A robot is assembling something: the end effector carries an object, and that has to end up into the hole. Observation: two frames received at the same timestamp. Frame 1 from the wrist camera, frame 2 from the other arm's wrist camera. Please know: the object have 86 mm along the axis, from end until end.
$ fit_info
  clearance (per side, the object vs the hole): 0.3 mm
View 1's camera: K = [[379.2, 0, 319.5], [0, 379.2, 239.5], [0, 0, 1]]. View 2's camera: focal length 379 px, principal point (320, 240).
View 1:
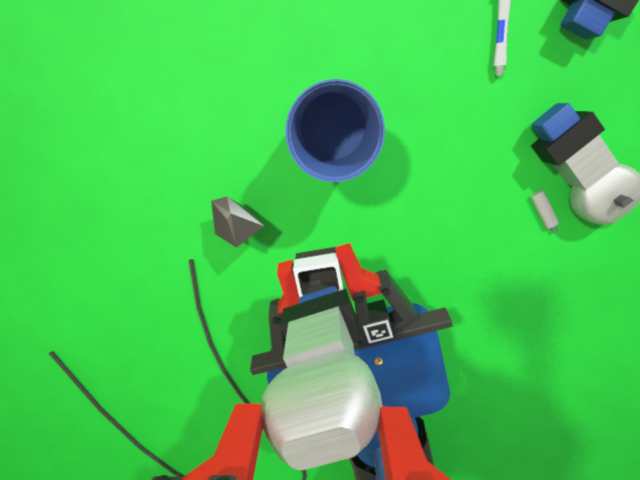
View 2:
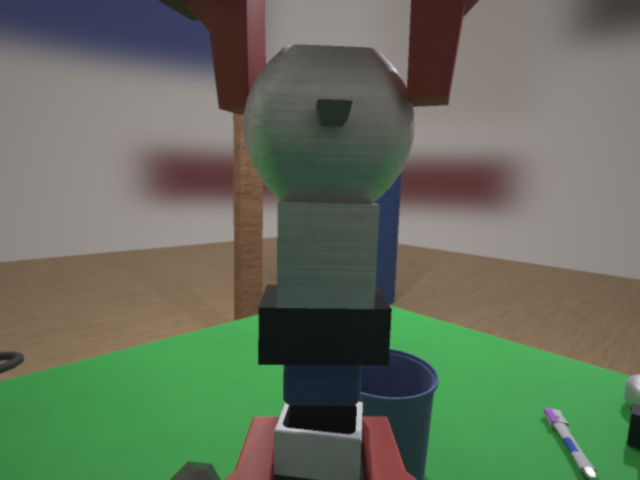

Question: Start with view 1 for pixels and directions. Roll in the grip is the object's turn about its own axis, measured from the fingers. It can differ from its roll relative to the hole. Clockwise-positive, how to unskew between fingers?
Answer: +21°
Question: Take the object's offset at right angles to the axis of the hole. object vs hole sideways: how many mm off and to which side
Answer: 1.5 mm, right
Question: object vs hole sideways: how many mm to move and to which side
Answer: 1.5 mm, left
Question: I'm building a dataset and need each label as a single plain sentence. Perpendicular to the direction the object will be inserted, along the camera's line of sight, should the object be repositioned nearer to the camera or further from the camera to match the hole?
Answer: It should be repositioned nearer to the camera.
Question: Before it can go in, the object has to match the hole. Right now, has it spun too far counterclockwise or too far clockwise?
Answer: counterclockwise
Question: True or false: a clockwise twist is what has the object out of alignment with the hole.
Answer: False
